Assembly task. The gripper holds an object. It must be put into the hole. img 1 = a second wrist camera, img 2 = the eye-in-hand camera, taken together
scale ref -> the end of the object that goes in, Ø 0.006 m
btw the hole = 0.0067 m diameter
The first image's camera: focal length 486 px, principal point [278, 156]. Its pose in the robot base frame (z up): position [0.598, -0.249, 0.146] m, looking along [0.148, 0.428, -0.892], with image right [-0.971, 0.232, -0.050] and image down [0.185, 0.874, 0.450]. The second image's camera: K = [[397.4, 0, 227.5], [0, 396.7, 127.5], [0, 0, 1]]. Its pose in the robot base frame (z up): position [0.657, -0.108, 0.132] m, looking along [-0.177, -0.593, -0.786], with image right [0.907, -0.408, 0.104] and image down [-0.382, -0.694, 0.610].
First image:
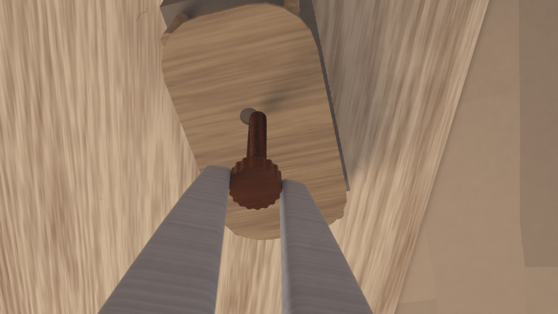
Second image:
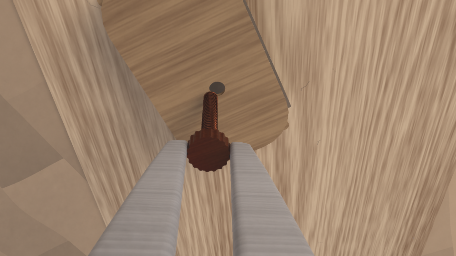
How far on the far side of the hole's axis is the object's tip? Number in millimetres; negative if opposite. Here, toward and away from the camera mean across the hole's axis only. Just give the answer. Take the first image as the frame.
-2

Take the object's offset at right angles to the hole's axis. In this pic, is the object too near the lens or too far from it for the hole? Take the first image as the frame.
Too near

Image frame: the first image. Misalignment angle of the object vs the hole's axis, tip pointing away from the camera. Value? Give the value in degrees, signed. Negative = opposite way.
0

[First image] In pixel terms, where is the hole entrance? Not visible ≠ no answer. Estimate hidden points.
[249, 116]

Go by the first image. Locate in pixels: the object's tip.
[258, 118]

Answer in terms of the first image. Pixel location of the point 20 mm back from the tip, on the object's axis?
[256, 150]

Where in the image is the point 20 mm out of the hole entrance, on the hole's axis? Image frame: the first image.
[244, 146]

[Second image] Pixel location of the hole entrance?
[217, 88]

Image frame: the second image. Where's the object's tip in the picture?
[210, 97]

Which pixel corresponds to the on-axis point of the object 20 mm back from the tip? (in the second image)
[209, 123]

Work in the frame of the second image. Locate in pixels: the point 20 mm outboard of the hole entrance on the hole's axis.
[219, 113]

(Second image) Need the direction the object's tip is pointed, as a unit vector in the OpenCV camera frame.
[-0.02, -0.54, 0.84]

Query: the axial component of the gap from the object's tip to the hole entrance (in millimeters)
4 mm

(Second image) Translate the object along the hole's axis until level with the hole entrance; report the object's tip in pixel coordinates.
[210, 93]

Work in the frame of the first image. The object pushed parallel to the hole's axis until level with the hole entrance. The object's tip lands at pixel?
[258, 113]
